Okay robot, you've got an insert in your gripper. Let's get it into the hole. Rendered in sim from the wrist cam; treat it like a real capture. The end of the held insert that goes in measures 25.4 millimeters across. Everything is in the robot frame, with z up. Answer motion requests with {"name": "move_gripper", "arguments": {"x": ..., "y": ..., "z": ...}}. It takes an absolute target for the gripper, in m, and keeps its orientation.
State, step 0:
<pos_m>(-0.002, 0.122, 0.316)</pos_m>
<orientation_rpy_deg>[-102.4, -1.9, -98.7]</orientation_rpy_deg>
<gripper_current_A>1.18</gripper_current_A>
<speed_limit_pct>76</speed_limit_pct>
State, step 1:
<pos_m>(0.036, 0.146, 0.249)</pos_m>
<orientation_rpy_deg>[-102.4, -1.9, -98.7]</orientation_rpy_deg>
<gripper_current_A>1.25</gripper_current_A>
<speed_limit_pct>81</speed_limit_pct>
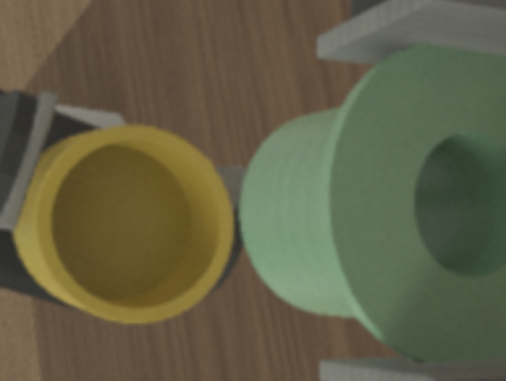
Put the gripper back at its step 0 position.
{"name": "move_gripper", "arguments": {"x": -0.002, "y": 0.122, "z": 0.316}}
